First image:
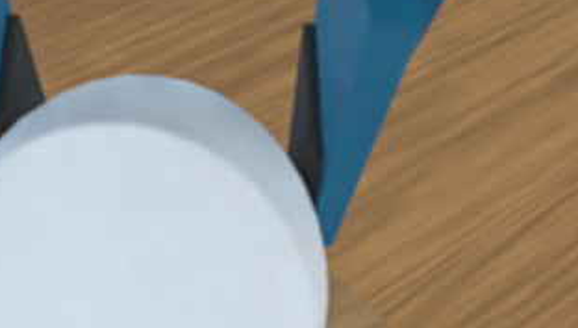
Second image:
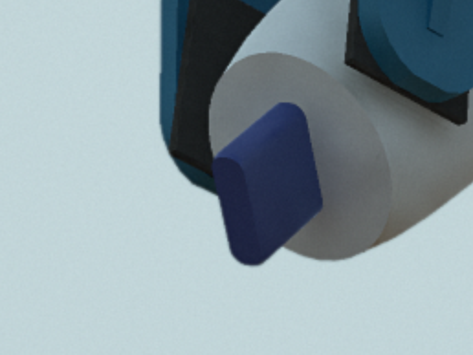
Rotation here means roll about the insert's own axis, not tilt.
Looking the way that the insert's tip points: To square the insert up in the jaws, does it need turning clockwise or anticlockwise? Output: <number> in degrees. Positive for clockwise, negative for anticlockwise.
28

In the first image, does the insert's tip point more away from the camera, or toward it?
Away

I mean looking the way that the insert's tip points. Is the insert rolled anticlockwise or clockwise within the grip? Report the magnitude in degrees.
Anticlockwise, 28 degrees
